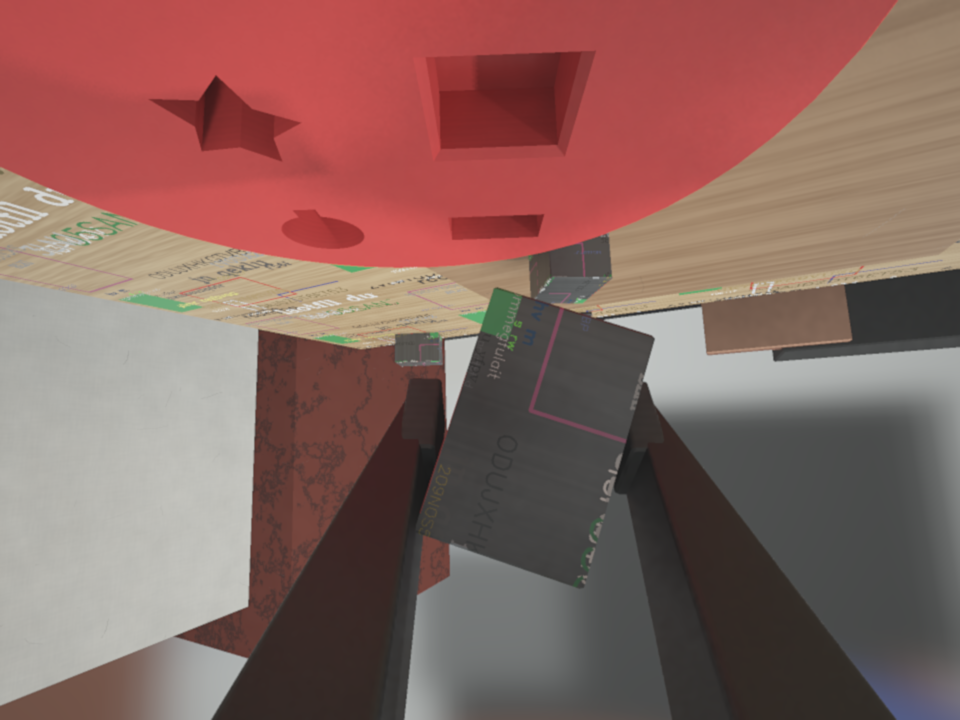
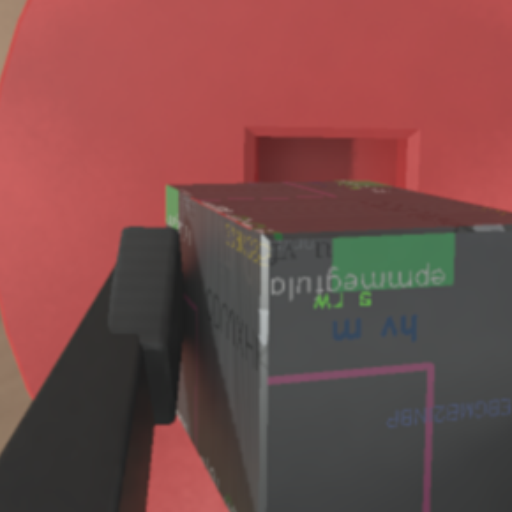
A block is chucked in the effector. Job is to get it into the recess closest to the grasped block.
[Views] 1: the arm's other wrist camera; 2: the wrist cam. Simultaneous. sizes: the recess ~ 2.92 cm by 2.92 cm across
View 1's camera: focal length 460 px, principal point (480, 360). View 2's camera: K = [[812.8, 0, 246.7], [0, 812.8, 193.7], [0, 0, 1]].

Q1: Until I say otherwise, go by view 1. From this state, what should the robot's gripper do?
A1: Swing the block's back end 20 degrees right, pivoting on its leading end. Shift the block 10.1 mm left and 1.1 mm away from the camera. Then slide it straight in.
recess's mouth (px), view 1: (501, 115)
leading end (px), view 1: (561, 326)
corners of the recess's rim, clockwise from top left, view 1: (425, 65), (582, 59), (558, 152), (440, 156)
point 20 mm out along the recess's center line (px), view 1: (505, 202)
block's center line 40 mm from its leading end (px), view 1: (499, 525)
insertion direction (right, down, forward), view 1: [-0.03, -0.99, 0.14]
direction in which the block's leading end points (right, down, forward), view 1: [0.31, -0.95, 0.10]
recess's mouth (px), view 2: (329, 214)
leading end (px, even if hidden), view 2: (268, 285)
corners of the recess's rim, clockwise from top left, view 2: (254, 136), (409, 139), (403, 290), (252, 285)
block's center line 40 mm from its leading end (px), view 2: (405, 381)
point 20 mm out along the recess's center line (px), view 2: (333, 233)
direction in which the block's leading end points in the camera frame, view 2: [-0.28, -0.11, 0.95]
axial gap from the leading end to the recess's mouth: 47.5 mm
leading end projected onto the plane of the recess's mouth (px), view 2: (277, 224)
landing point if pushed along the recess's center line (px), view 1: (548, 106)
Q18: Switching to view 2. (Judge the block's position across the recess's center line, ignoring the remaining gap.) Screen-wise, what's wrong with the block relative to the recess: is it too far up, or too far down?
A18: It's too far down on the screen.
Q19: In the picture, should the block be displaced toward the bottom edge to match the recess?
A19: No
